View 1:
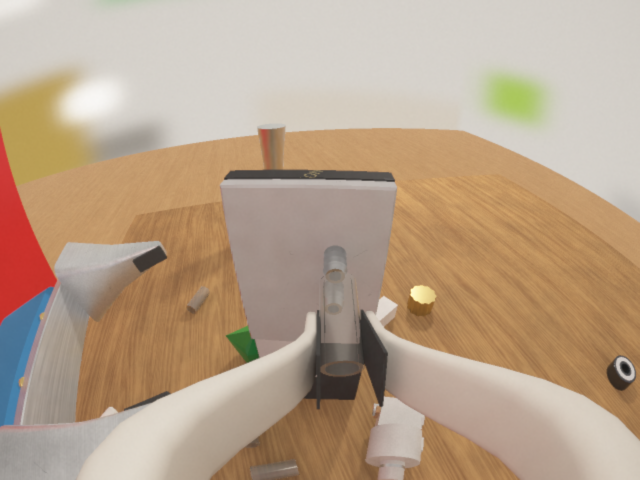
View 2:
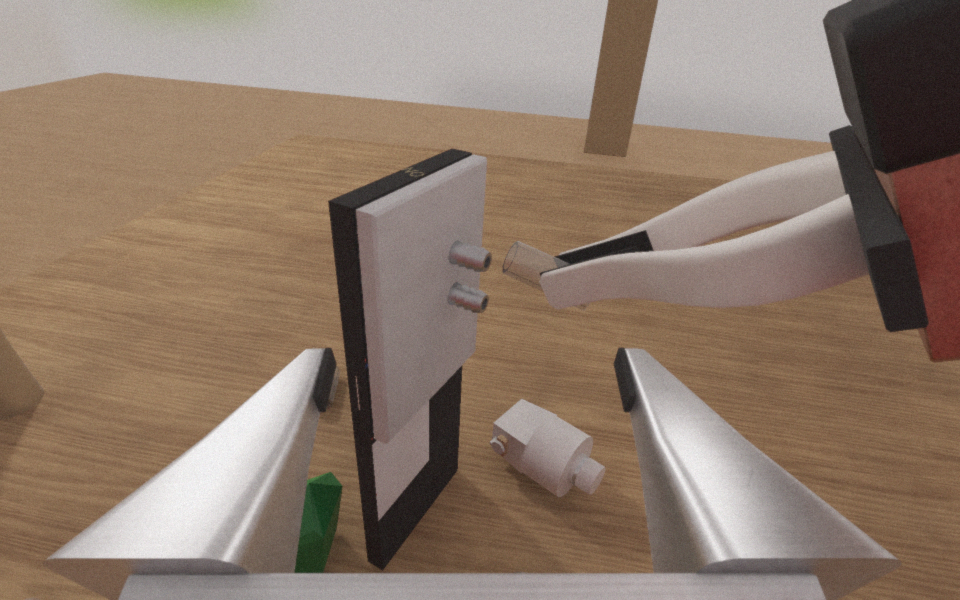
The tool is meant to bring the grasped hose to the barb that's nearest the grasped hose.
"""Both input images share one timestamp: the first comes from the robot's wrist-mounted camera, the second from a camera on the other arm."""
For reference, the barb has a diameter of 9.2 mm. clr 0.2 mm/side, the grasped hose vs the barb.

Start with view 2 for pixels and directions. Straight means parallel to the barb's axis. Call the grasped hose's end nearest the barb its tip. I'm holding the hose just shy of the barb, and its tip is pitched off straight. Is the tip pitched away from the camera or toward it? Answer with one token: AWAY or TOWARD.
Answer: TOWARD
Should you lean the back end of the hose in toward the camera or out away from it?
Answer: toward
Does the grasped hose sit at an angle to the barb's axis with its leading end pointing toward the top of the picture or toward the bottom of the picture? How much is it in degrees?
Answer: 7° up
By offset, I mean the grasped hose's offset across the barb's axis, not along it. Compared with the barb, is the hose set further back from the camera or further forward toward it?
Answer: Further forward
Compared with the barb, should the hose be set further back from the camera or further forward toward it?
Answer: Further back
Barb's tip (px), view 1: [335, 276]
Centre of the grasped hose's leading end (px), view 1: [337, 282]
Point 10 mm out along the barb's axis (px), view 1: [335, 295]
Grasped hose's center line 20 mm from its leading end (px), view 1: [340, 335]
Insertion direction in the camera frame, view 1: [0.04, -0.53, 0.85]
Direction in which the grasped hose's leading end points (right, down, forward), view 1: [0.00, -0.66, 0.75]
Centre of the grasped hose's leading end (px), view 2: [510, 257]
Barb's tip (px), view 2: [487, 262]
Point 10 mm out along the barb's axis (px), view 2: [512, 270]
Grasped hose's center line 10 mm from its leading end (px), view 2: [536, 268]
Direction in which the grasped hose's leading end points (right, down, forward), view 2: [-0.87, -0.42, 0.26]
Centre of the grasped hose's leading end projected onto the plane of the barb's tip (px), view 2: [488, 250]
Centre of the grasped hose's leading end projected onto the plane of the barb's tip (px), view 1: [337, 267]
